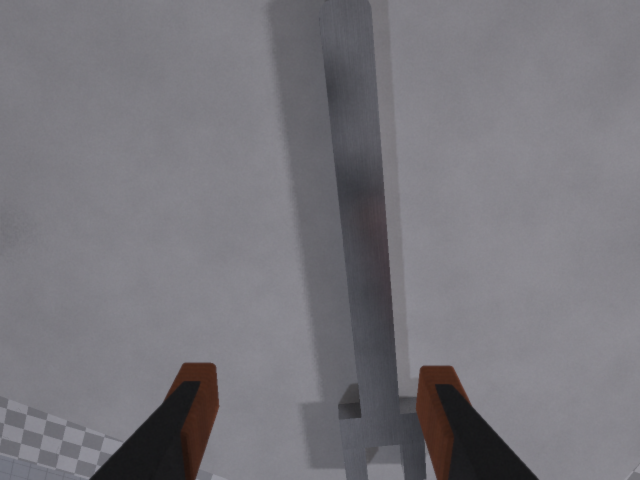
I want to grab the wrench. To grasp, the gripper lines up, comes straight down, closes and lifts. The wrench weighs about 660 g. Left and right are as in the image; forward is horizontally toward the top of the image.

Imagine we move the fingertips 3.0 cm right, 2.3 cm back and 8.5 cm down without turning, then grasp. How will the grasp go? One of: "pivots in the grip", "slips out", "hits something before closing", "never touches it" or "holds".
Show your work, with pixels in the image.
Open fingertips: (318, 315) and (437, 316)
Their height above the table: 1.9 cm
Way in: clear.
Between the pads: nothing. They close 0.6 cm short of it.
Answer: never touches it

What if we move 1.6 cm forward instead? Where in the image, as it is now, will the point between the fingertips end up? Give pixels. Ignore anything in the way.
(317, 340)

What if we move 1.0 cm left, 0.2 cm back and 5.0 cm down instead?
(294, 312)
